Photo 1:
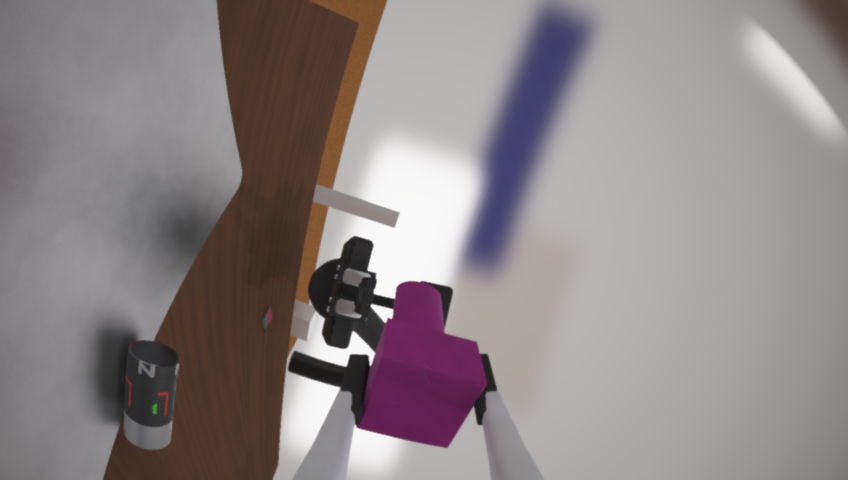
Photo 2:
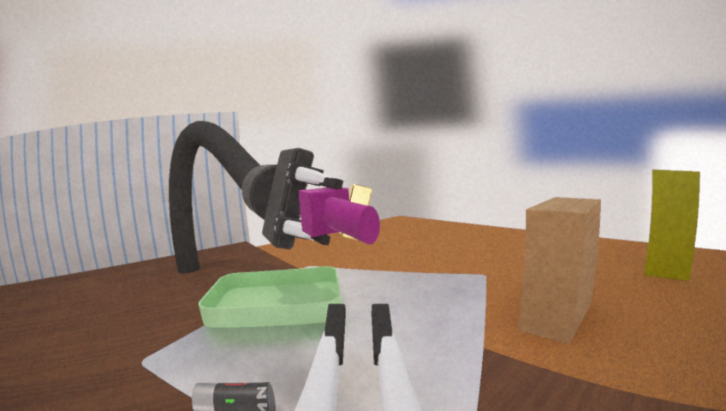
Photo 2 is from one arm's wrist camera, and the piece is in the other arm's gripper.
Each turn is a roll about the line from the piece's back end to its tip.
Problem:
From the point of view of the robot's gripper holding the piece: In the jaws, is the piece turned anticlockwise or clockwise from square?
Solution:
Clockwise

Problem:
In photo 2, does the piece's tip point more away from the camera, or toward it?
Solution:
Toward

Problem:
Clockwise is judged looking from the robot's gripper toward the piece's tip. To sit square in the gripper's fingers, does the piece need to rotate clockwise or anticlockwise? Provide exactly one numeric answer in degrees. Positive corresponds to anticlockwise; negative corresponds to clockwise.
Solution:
+19

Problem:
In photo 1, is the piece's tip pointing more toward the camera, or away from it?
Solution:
Away

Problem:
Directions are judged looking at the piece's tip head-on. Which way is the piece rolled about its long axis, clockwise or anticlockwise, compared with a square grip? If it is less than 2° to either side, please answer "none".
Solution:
Anticlockwise

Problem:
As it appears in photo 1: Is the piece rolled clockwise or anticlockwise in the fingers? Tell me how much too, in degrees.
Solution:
Clockwise, 19°
